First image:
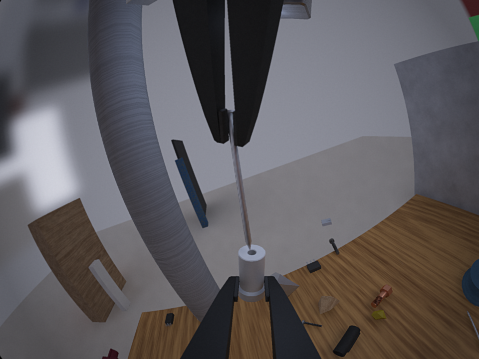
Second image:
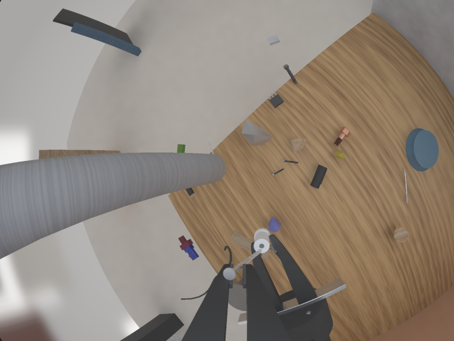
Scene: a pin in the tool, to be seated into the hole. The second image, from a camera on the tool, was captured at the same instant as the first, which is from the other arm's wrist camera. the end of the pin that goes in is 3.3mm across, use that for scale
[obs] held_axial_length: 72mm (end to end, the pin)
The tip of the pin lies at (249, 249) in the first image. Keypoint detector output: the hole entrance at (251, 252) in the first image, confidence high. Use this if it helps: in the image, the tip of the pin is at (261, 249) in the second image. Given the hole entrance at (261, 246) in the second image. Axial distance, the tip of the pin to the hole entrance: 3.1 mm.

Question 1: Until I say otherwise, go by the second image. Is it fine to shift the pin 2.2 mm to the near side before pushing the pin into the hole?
Not yet. Tilt the pin's tail end 13 degrees right and 10 degrees to the far side, pivoting on its tip. Then make that move, and guide it straight in.
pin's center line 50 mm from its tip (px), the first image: (235, 153)
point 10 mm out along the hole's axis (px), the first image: (251, 236)
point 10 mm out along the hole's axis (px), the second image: (261, 250)
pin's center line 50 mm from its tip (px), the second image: (242, 264)
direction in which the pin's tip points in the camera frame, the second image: [0.41, 0.22, 0.89]
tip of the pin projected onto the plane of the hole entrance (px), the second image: (261, 248)
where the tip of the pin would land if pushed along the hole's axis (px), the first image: (249, 254)
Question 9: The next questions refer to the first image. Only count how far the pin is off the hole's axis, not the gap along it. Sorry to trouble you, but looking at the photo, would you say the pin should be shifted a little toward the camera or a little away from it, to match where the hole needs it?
away
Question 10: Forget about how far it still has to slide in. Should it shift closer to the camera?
No
